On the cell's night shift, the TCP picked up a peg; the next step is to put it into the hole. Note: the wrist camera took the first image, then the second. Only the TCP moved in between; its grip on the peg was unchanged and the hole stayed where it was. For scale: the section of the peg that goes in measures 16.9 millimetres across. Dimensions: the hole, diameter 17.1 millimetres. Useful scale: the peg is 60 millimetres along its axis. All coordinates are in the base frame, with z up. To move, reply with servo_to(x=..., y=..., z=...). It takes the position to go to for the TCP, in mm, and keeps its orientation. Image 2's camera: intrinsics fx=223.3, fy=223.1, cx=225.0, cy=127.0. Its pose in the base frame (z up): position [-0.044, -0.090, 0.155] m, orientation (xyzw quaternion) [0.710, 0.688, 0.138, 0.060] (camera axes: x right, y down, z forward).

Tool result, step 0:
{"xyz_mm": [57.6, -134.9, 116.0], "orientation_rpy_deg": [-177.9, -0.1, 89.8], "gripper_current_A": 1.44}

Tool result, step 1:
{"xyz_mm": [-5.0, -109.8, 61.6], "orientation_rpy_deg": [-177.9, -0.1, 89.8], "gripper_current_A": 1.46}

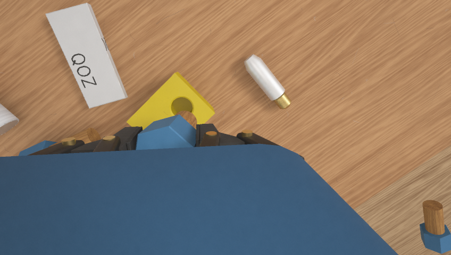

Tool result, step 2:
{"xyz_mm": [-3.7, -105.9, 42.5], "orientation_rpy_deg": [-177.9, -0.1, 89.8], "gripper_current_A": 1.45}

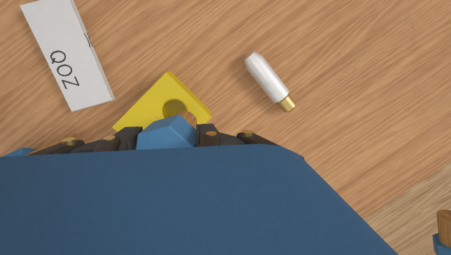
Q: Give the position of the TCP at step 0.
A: [57.6, -134.9, 116.0]
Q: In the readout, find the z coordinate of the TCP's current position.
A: 42.5
